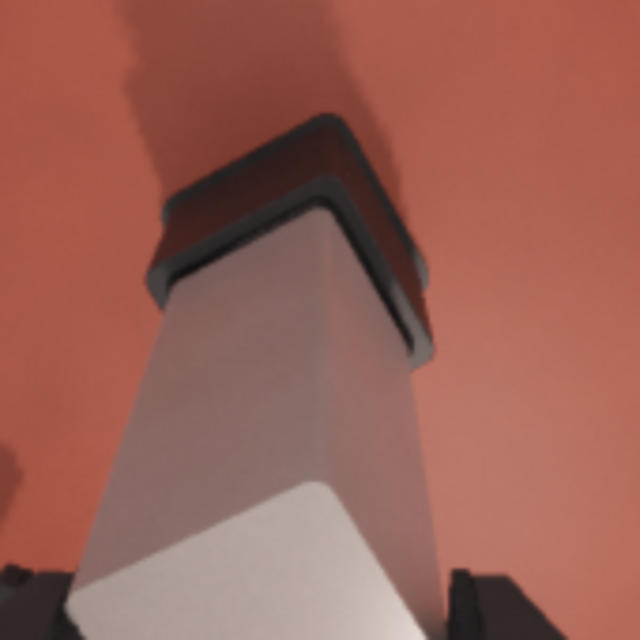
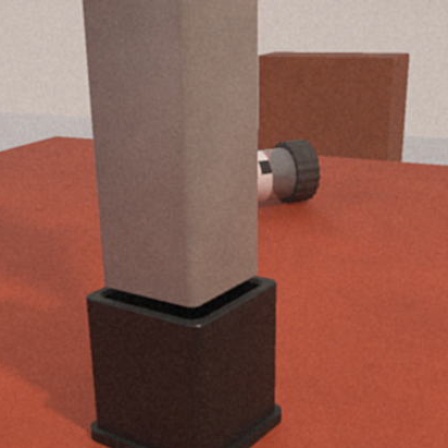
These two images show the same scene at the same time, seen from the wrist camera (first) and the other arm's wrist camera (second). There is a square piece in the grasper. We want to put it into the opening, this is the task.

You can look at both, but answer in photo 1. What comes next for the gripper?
It's lined up and straight, so guide it straight in.

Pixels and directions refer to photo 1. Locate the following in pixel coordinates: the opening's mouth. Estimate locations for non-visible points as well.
[290, 317]

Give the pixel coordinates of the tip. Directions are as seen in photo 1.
[289, 322]

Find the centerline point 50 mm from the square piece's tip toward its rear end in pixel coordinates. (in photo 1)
[280, 445]

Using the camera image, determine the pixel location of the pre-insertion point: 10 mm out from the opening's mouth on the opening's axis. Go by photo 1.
[289, 337]

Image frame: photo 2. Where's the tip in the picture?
[181, 278]

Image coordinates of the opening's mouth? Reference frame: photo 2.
[182, 288]

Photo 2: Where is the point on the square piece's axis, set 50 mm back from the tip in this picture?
[174, 93]

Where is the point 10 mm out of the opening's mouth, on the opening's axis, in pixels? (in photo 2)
[181, 254]

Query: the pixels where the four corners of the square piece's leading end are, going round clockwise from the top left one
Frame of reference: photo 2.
[100, 285], [171, 253], [261, 272], [194, 308]

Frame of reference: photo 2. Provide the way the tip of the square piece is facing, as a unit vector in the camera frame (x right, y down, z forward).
[0.04, 0.92, 0.38]

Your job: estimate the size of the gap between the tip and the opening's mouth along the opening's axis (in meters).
0.0029 m

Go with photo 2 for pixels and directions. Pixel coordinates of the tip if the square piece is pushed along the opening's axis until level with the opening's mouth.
[182, 288]

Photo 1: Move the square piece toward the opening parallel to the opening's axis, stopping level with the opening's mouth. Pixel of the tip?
[290, 316]
